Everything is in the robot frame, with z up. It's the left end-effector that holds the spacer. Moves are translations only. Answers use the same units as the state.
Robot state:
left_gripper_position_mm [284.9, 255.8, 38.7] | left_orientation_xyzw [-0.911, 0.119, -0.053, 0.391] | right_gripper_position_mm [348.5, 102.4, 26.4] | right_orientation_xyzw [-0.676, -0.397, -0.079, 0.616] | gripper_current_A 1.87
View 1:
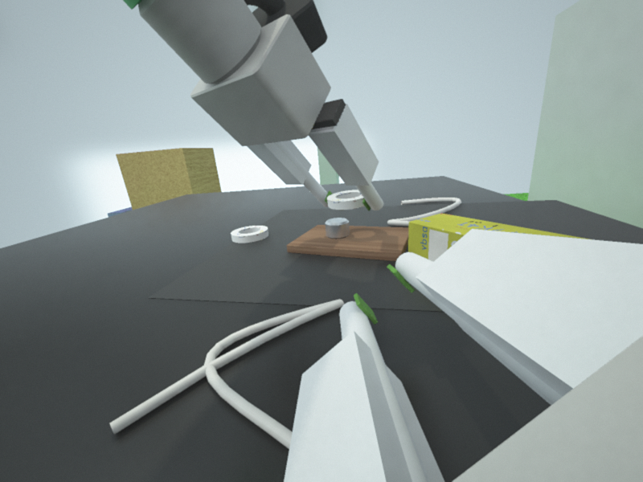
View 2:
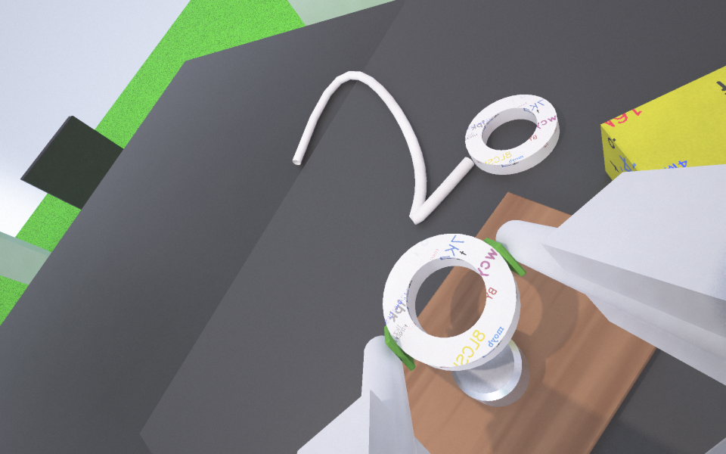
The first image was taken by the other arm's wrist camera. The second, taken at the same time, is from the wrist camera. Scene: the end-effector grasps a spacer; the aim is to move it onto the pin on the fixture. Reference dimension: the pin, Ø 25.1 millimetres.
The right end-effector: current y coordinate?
102.4 mm
